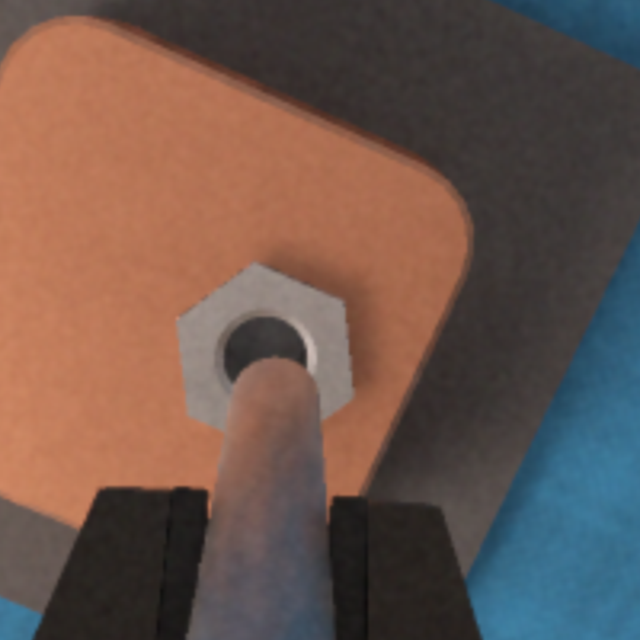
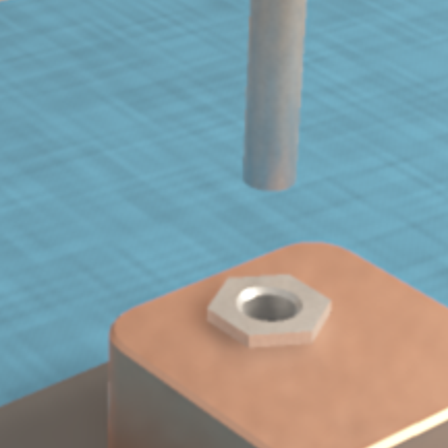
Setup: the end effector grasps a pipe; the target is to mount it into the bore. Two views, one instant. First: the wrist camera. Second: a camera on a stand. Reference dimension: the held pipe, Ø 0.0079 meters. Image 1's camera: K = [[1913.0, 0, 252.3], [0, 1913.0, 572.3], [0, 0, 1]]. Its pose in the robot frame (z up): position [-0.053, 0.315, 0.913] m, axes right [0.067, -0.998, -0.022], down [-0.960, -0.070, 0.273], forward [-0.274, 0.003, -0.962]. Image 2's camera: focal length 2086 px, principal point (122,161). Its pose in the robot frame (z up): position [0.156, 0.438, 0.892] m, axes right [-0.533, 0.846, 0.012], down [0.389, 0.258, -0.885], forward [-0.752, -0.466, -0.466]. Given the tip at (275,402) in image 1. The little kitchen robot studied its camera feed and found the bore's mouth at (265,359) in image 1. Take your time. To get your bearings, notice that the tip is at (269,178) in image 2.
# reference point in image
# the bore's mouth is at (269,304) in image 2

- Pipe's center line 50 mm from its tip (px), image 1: (266,551)
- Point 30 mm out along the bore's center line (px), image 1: (259,419)
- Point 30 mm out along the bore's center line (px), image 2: (278,127)
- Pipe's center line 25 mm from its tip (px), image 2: (277,23)
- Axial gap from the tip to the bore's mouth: 21.2 mm
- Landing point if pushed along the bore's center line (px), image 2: (262,301)
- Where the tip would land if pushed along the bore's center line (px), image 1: (277,361)
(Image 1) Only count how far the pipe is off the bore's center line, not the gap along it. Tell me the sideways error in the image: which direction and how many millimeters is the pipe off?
Right, 1.2 mm
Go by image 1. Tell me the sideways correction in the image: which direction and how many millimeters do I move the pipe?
Left, 1.2 mm
